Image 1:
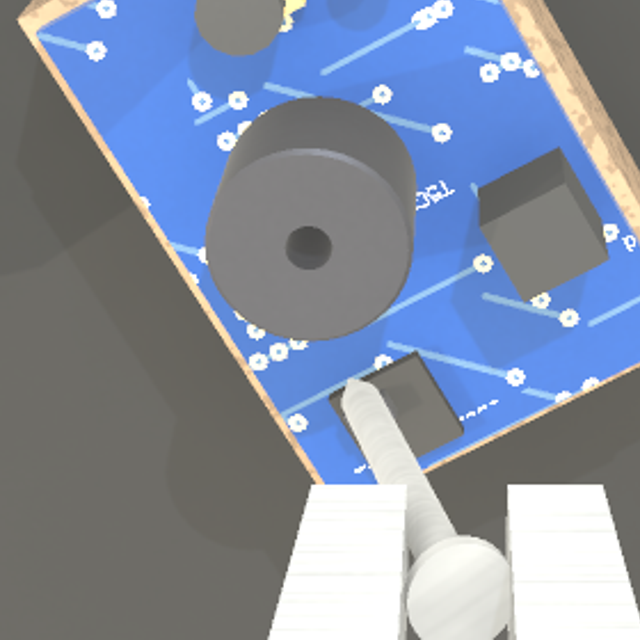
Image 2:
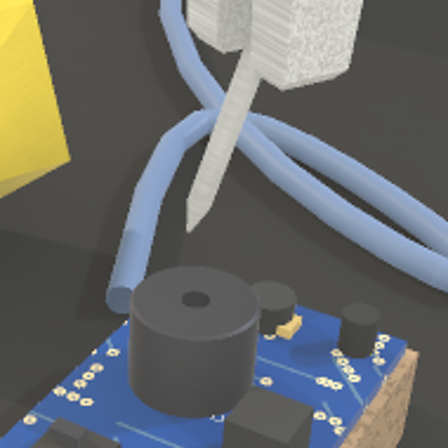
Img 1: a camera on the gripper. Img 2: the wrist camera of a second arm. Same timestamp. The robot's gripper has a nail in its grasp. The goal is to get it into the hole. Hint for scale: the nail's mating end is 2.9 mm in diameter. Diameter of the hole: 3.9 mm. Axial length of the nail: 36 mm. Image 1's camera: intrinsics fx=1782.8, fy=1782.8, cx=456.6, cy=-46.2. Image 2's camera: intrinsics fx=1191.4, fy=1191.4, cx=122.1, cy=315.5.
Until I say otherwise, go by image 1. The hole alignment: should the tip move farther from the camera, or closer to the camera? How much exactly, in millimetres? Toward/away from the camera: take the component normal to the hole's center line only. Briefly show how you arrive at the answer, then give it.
Image 1: tip at (350, 380), hole at (308, 248)
Image 2: tip at (188, 231), hole at (195, 299)
Let g be the gap along the axis, d the offset away from image 1's camera, and s the offset to the right in image 1
s ≈ 4.9 mm
In image 1 it looks 9.2 mm out along the axis: 0.42 g + 0.91 d - 0.04 s = 9.2
In image 2 it looks 8.2 mm out along the axis: 0.83 g - 0.24 d - 0.51 s = 8.2
Solving: g = 14.0 mm, d = 3.9 mm
So: closer, 3.9 mm

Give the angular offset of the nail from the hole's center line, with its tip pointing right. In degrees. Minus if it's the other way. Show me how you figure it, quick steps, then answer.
Tip at (350, 380)
30 mm back along its center line: (439, 554)
If it were straight, that would be at (321, 625)
The difference has a component of 105.7 px right
At about 16.77 px/mm, that's 105.7 / 16.77 = 6.3 mm
Its tail end leans asin(6.3 / 30) = 12° that way, so its tip points left
So: -12

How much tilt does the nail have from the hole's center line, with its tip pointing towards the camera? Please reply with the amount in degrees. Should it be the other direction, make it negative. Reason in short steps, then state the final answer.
Tip at (350, 380)
30 mm back along its center line: (439, 554)
If it were straight, that would be at (321, 625)
The difference has a component of 76.1 px closer to the camera
At about 14.74 px/mm, that's 76.1 / 14.74 = 5.2 mm
Its tail end leans asin(5.2 / 30) = 10° that way, so its tip points farther from the camera
So: -10
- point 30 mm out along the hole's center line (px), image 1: (272, 435)
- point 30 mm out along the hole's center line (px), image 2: (208, 89)
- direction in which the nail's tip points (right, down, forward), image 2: [-0.25, 0.71, 0.66]
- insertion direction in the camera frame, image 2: [-0.02, 0.82, 0.57]
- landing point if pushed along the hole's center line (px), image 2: (183, 325)
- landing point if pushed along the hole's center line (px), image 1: (360, 298)

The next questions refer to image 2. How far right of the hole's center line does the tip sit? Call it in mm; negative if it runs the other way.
-1.4

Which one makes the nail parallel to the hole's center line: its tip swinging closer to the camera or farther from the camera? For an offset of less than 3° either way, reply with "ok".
closer

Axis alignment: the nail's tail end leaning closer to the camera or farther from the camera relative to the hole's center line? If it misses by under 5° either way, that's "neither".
closer
